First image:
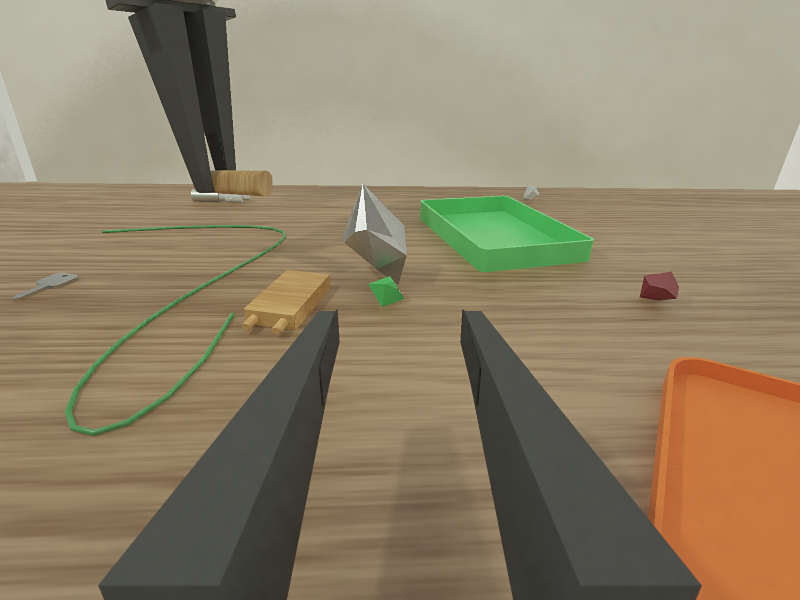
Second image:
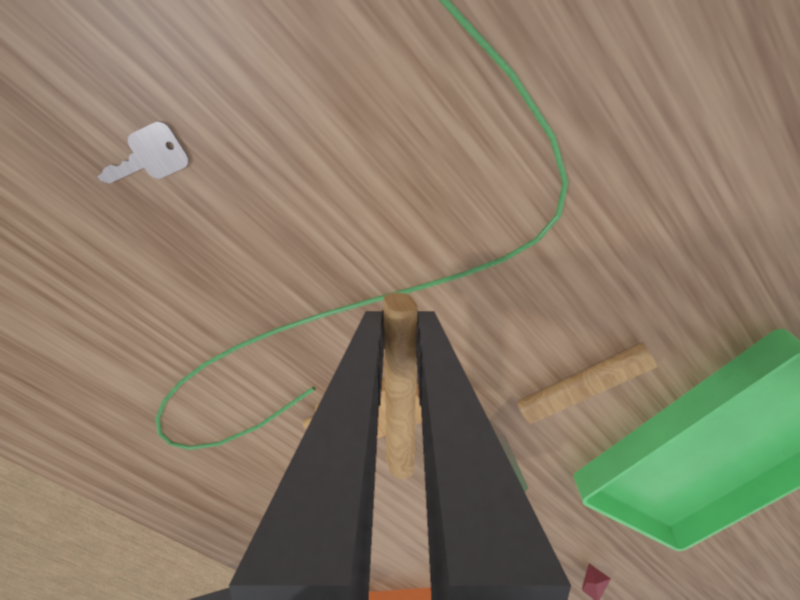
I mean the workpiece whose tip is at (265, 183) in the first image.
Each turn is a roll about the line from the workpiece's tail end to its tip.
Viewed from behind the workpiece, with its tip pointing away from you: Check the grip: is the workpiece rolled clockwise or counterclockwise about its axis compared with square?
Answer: counterclockwise
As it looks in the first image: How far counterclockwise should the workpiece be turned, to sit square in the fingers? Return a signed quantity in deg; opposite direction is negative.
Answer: 15
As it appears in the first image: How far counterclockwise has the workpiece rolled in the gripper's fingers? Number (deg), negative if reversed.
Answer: -15
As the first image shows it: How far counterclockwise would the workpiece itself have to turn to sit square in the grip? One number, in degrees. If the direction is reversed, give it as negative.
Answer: 15
